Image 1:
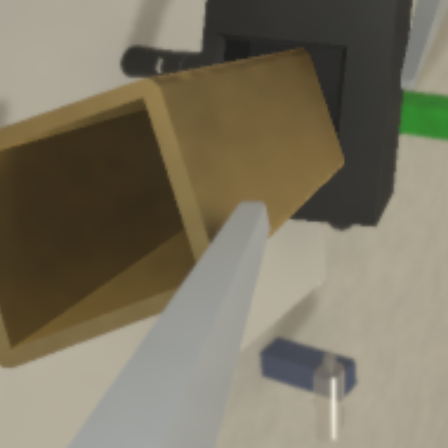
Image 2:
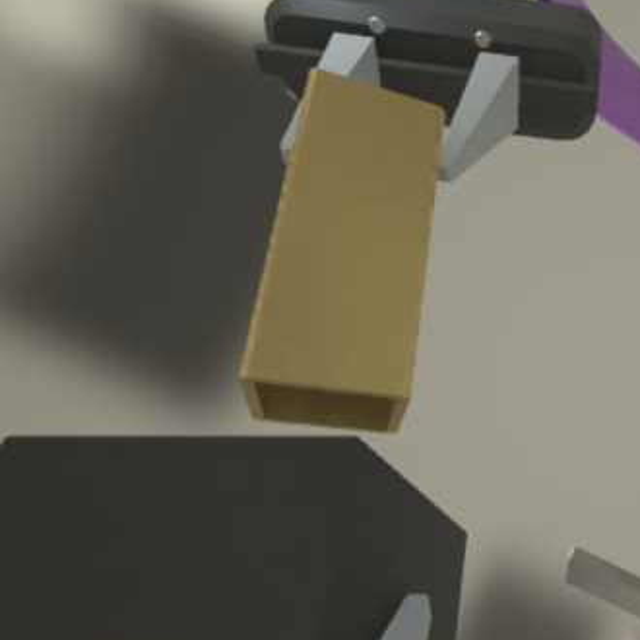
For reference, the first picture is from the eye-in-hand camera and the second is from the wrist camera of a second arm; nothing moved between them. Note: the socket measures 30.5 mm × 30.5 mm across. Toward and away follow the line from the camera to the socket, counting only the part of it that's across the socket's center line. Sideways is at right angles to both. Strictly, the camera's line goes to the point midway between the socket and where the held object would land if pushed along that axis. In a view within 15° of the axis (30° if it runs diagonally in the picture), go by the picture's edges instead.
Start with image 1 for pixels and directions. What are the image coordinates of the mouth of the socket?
x=276, y=103
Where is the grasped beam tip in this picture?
x=265, y=127
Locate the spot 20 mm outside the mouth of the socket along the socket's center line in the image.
x=247, y=122
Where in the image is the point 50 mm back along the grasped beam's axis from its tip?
x=165, y=177
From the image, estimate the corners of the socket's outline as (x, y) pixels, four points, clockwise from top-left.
x=223, y=40, x=340, y=51, x=329, y=166, x=211, y=156
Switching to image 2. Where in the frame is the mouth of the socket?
x=324, y=499
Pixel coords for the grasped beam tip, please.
x=328, y=409
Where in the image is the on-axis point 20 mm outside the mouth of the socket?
x=345, y=405
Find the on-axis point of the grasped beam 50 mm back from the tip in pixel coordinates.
x=362, y=211
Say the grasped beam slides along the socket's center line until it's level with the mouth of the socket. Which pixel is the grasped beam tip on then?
x=307, y=500
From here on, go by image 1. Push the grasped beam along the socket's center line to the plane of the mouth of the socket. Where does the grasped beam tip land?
x=291, y=108
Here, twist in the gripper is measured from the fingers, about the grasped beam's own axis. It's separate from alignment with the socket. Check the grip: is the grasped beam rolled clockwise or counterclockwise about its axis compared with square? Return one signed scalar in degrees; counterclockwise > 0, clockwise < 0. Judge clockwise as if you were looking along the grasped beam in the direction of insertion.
19
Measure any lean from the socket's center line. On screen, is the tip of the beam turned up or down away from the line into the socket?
down
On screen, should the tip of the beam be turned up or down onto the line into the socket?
up
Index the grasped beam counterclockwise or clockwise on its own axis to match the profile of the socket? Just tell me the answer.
Clockwise
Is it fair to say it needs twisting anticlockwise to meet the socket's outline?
No
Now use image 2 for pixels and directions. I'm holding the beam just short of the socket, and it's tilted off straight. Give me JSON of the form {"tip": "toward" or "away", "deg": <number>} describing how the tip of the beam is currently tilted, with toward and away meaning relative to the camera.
{"tip": "away", "deg": 4}
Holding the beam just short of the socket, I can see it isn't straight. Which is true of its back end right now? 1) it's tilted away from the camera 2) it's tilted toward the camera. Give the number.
2
